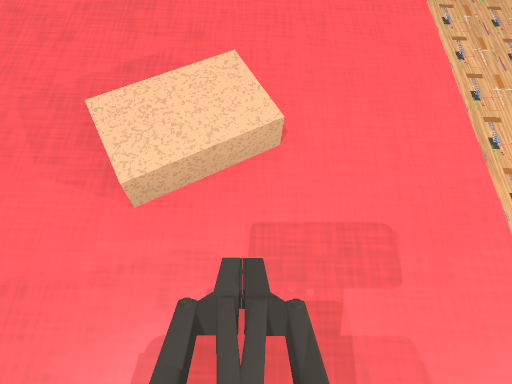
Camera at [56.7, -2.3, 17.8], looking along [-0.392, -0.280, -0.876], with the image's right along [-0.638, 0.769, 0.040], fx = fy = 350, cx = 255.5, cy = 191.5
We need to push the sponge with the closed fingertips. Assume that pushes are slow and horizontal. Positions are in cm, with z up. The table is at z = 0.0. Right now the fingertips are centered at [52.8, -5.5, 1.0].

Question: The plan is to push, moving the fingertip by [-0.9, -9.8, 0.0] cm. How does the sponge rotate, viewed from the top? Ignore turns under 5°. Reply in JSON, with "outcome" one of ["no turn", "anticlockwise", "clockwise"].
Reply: {"outcome": "clockwise"}
